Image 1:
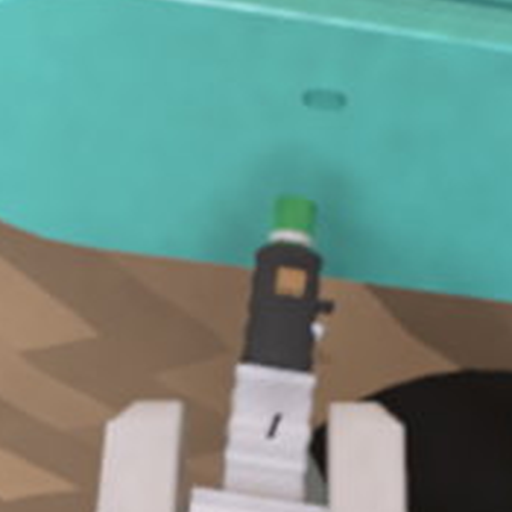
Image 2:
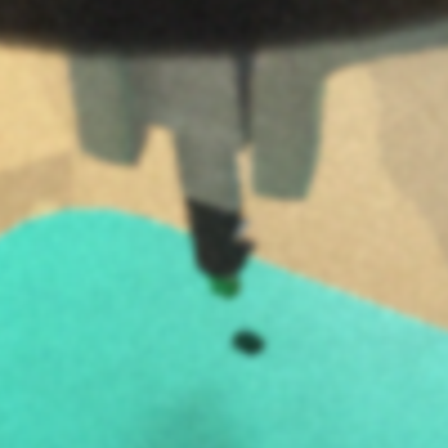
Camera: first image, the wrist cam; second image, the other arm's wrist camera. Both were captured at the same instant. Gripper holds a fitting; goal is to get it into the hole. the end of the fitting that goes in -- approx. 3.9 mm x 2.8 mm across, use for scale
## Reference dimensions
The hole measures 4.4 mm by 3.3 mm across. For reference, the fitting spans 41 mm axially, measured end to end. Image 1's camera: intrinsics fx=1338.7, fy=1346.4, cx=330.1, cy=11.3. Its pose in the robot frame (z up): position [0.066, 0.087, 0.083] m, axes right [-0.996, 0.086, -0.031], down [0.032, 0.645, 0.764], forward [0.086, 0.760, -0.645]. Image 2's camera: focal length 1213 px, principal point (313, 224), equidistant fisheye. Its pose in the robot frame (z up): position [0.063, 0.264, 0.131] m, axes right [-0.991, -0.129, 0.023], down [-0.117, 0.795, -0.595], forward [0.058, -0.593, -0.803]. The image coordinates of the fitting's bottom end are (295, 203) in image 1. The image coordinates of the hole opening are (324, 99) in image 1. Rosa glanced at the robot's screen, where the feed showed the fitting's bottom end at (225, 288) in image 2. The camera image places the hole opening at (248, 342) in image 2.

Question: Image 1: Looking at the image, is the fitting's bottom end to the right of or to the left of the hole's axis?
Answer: left
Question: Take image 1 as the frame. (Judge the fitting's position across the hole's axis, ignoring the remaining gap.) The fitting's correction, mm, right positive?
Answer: 2.3 mm
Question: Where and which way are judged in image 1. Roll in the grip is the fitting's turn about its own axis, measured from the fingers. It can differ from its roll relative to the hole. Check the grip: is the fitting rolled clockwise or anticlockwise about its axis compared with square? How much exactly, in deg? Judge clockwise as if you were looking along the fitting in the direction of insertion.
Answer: Hard to tell from this view: probably between 14° clockwise and 16° anticlockwise. I'd look again from closer, or from another side.
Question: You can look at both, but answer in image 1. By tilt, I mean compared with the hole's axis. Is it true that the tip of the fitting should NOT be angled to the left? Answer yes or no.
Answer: no
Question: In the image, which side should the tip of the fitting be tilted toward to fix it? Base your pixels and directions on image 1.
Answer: Left
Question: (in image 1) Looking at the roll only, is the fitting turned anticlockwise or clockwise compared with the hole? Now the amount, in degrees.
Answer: Hard to tell from this view: somewhere between 23° clockwise and 7° anticlockwise. A closer look or another angle would help.
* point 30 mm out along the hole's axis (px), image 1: (312, 394)
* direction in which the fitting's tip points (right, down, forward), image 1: [0.08, -0.76, 0.65]
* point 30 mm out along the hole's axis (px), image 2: (241, 188)
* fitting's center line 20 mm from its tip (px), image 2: (208, 174)
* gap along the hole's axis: 11.5 mm
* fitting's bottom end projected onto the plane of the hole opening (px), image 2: (228, 341)
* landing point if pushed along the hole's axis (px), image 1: (300, 101)
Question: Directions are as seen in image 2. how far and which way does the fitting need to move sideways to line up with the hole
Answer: 2.3 mm right
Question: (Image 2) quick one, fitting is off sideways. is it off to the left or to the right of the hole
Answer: to the left
